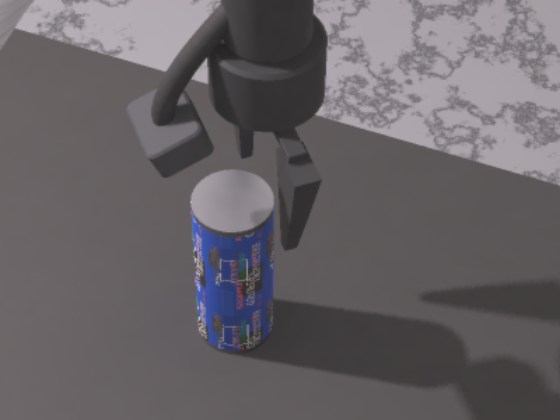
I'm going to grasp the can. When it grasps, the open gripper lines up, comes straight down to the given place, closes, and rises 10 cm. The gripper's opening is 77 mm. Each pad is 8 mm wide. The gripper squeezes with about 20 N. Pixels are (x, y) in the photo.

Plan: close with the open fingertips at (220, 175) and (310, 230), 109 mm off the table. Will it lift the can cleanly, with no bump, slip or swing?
No.
